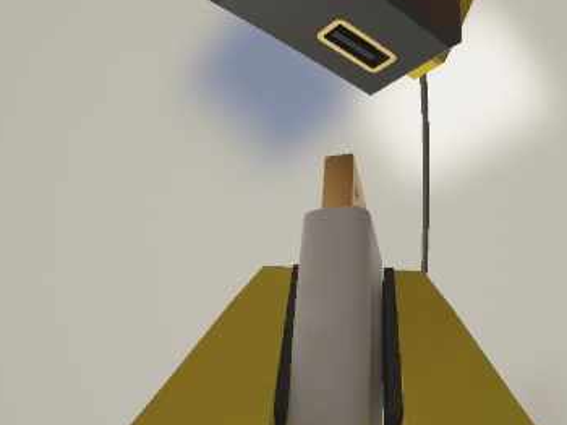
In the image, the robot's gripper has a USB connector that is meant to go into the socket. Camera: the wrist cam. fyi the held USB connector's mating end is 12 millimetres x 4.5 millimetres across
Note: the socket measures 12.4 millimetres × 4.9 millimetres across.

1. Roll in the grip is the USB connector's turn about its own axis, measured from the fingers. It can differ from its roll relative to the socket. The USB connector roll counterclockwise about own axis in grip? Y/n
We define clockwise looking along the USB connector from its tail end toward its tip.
yes
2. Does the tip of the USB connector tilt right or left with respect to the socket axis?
left
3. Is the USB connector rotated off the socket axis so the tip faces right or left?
left
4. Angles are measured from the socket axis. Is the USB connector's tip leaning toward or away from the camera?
It's leaning away from the camera.
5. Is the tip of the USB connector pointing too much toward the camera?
No
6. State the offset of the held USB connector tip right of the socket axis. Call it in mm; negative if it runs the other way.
0.3
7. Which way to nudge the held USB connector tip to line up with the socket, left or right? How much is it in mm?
0.3 mm left
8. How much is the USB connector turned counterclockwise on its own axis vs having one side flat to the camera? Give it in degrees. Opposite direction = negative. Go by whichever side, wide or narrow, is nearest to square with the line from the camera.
12.0
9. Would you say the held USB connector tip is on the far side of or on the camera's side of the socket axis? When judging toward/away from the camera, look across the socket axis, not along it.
far side
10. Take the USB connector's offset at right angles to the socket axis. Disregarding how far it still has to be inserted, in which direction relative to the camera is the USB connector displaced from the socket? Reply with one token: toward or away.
away
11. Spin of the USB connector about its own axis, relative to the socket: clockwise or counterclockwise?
clockwise
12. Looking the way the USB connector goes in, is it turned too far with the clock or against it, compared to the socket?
With it
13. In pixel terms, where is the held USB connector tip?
(346, 180)
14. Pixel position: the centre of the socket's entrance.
(357, 47)
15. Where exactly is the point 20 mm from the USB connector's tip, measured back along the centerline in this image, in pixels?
(342, 284)
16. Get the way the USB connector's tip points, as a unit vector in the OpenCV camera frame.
[0.04, -0.79, 0.61]
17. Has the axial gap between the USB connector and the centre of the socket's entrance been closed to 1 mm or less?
no
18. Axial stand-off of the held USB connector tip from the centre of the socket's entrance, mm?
27.2 mm
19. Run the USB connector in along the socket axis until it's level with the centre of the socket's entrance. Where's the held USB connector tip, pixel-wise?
(358, 53)
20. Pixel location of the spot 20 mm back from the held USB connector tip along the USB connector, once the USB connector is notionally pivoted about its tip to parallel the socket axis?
(334, 299)
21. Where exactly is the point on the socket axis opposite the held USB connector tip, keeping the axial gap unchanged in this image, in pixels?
(344, 175)
